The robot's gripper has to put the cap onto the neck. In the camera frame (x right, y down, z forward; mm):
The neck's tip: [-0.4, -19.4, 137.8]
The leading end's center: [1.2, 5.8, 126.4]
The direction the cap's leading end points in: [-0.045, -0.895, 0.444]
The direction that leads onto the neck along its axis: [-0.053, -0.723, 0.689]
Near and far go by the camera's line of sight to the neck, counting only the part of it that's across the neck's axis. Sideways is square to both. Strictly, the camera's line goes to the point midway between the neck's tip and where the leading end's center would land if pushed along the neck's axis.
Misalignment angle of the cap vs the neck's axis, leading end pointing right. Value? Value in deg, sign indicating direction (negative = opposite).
1
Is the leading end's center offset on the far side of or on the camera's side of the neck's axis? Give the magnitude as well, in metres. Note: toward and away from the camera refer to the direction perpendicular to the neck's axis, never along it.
0.0091 m to the far side
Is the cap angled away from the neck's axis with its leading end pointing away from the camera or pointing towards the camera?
Towards
